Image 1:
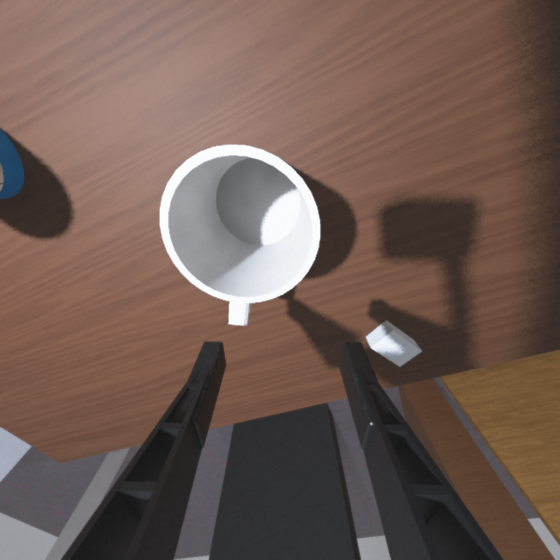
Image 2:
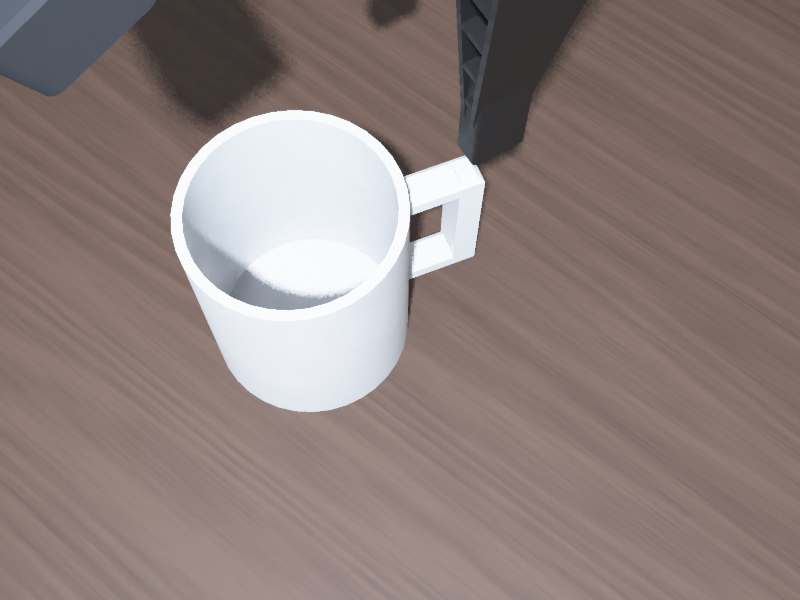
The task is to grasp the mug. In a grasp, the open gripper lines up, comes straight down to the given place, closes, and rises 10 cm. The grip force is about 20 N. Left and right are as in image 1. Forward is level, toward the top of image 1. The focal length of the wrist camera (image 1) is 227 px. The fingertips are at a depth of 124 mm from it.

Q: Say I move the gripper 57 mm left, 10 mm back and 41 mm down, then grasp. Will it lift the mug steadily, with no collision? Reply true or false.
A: false
